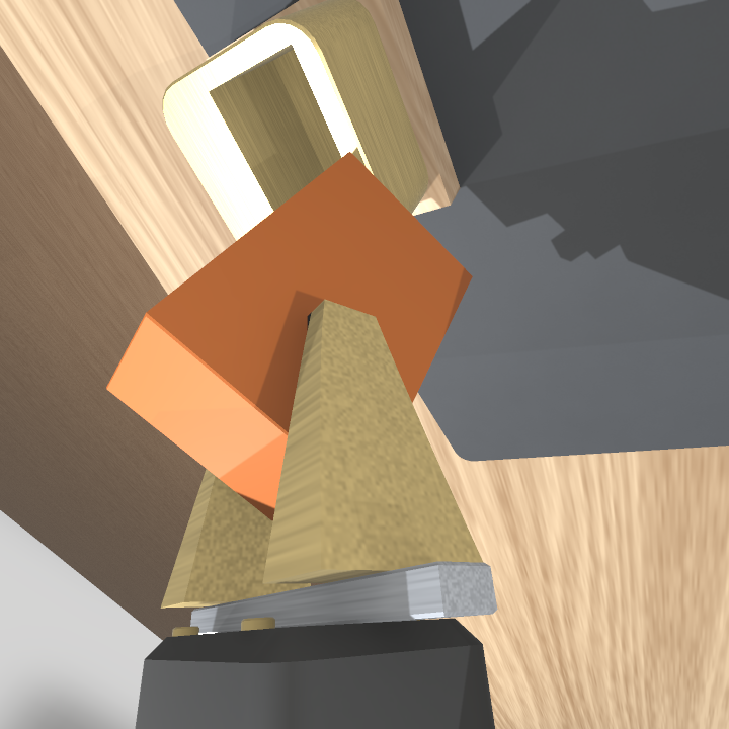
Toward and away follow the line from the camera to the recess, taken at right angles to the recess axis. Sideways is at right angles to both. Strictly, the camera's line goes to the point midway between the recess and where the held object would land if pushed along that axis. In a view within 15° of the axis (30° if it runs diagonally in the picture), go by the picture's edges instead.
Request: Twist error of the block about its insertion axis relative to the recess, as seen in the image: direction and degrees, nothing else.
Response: counterclockwise 27°

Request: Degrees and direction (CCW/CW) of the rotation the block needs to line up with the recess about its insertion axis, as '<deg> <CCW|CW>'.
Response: 27 CW

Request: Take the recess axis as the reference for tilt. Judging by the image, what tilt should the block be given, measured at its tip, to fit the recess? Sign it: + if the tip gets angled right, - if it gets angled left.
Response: -2°

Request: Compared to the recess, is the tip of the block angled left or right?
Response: Right.

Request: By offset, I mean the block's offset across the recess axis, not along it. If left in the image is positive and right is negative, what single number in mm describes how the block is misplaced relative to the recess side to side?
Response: -38.8 mm
